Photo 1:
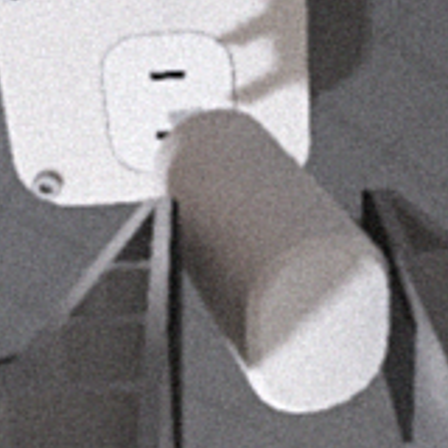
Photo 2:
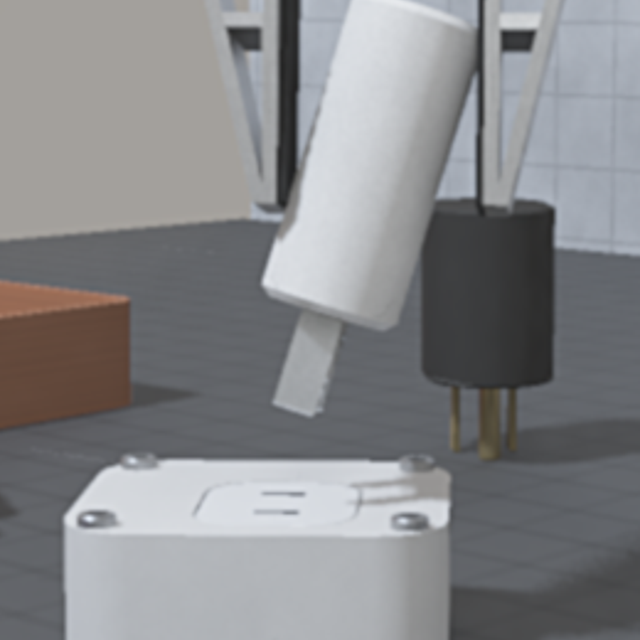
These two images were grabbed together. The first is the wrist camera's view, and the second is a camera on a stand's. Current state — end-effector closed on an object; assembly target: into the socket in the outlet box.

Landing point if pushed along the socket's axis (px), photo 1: (185, 103)
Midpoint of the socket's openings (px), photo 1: (170, 105)
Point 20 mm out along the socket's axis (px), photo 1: (170, 163)
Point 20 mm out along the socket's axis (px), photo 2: (279, 372)
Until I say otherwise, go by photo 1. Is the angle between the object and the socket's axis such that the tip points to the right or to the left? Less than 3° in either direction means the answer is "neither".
Left
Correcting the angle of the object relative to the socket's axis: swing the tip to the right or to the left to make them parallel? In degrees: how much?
17° right
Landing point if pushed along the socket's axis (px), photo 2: (297, 502)
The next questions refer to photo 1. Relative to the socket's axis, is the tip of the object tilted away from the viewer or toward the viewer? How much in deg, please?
8° away
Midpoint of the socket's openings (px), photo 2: (279, 502)
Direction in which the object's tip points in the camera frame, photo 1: [-0.30, -0.39, 0.87]
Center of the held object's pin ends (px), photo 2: (297, 407)
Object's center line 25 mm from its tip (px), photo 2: (347, 249)
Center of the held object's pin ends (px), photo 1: (185, 145)
